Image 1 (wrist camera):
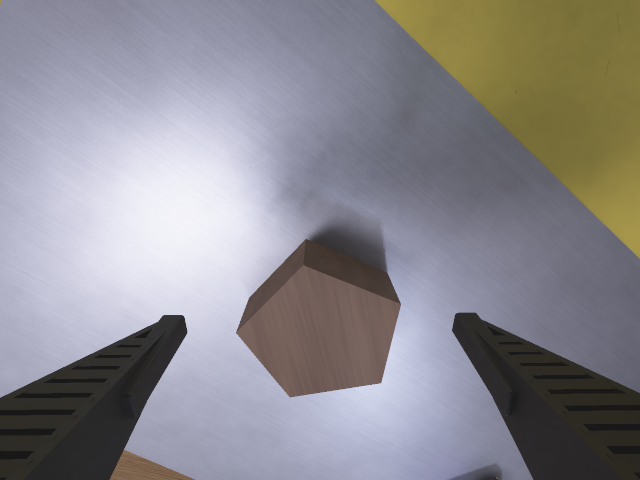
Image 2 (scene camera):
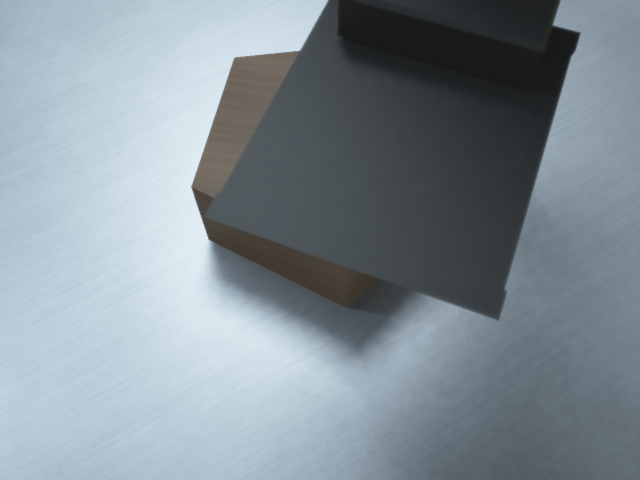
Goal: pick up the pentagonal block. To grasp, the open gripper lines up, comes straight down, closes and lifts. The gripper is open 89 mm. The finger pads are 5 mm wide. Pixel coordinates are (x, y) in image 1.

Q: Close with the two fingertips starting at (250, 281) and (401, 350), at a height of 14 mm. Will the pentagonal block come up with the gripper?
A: Yes
